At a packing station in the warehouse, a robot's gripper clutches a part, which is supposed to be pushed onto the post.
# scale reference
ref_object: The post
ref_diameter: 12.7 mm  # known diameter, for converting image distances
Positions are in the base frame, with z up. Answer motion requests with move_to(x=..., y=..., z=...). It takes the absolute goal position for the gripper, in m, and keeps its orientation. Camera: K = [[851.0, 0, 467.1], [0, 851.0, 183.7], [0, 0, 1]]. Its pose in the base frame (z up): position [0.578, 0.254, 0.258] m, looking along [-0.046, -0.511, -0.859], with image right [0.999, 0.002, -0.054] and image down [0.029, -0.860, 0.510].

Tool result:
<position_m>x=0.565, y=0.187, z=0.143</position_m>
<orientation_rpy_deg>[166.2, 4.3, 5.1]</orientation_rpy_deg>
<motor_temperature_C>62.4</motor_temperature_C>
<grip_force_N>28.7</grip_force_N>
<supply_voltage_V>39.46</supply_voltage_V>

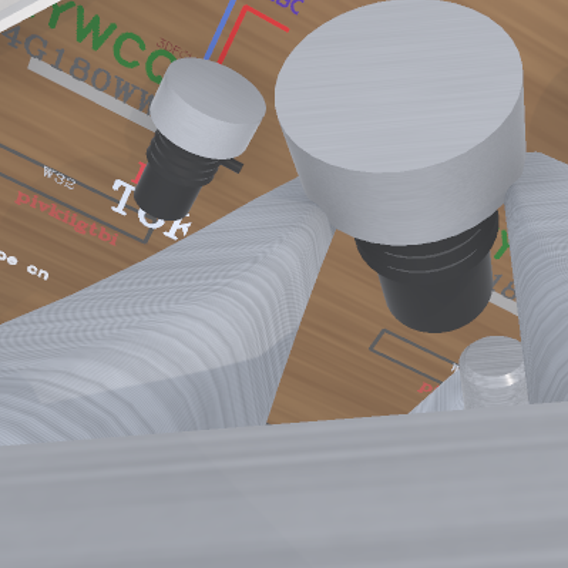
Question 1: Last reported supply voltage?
39.46 V
